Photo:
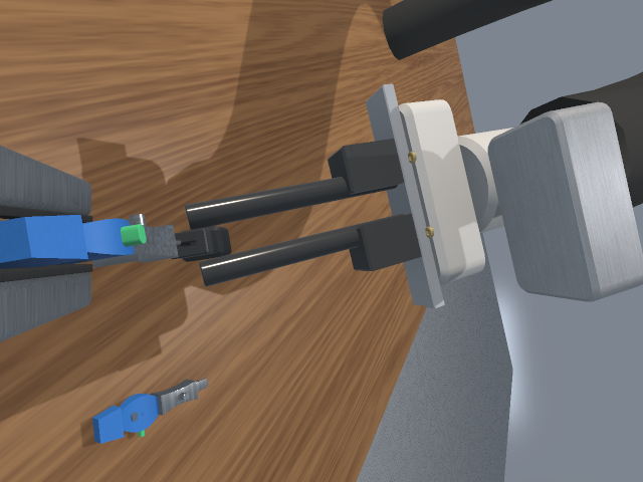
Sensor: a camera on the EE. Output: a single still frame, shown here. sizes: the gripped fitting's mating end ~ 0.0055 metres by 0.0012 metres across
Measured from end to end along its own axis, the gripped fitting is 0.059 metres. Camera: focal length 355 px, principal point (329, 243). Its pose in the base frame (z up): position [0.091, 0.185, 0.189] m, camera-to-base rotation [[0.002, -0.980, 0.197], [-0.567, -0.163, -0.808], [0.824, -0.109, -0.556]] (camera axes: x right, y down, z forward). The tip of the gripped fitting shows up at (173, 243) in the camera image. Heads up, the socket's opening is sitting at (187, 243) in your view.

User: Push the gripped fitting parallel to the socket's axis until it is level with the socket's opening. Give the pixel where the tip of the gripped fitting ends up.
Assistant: (184, 243)
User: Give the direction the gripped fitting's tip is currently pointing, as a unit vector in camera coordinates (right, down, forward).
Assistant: [0.00, 0.00, 1.00]
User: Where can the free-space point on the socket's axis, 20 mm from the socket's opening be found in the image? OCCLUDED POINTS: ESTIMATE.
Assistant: (158, 243)
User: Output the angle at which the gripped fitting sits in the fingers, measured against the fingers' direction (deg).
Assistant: 0 deg
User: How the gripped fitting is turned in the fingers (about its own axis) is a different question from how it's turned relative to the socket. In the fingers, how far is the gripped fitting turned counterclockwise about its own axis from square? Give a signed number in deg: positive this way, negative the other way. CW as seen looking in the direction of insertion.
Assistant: +9
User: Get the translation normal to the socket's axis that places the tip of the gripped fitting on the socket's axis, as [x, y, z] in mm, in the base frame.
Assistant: [-0.1, -0.7, 0.9]
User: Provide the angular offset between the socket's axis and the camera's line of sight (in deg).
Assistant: 22 deg
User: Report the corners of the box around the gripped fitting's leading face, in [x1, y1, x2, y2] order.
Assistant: [166, 241, 180, 246]
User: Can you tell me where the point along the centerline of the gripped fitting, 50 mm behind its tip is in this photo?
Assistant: (42, 243)
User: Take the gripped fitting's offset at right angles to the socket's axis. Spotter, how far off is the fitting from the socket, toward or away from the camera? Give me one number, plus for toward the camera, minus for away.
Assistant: -1 mm
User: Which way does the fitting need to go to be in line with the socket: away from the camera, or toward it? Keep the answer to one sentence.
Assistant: It needs to go toward the camera.
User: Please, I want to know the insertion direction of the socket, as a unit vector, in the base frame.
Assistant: [0.20, -0.81, -0.56]
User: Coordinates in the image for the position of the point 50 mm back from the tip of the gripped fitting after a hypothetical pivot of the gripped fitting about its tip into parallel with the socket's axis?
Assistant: (42, 243)
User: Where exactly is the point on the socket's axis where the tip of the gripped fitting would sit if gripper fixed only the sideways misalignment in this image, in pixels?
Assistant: (177, 243)
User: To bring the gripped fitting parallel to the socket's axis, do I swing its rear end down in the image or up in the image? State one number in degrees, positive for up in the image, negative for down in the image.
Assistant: 0
